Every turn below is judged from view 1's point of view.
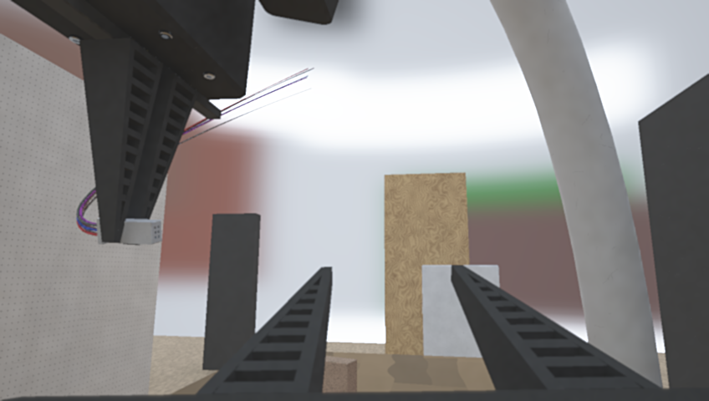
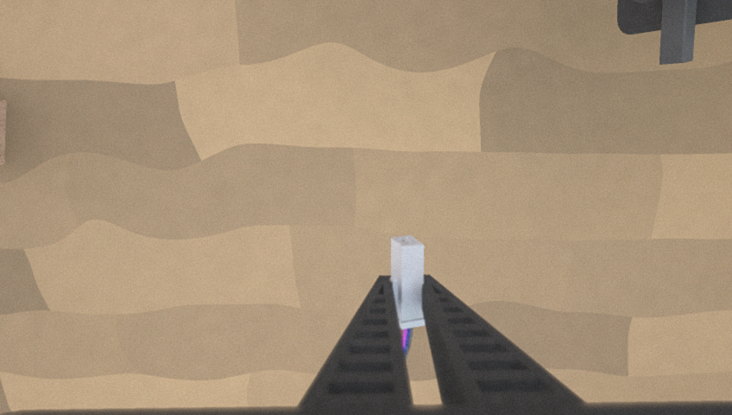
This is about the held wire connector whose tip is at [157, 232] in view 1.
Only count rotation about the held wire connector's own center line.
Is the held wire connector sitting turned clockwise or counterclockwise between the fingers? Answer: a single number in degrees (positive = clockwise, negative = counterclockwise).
-15.9
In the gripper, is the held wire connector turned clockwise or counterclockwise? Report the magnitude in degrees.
15.9 degrees counterclockwise
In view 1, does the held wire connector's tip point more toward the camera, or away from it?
Toward
